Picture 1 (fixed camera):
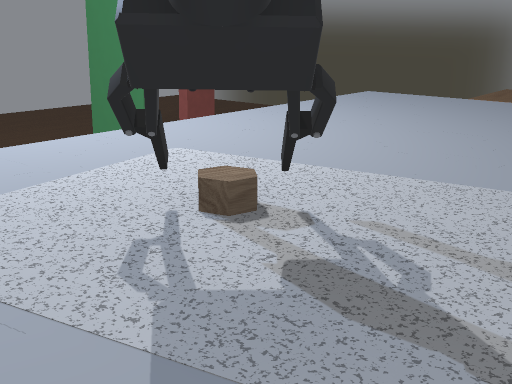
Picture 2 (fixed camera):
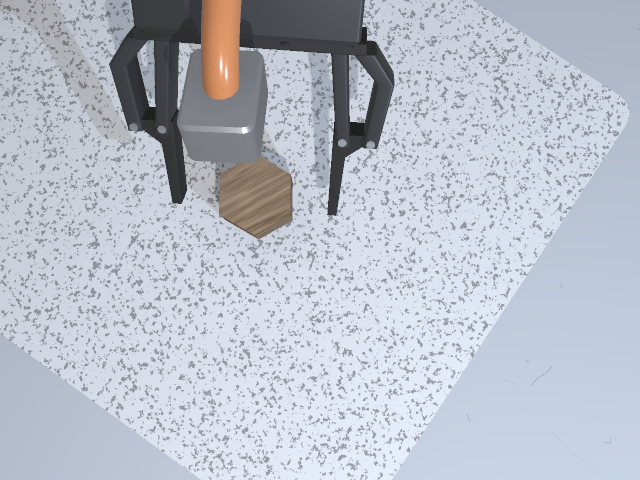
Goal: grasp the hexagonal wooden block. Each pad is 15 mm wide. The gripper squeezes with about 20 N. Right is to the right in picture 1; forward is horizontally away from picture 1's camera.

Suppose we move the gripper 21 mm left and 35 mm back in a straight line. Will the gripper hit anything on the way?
No.
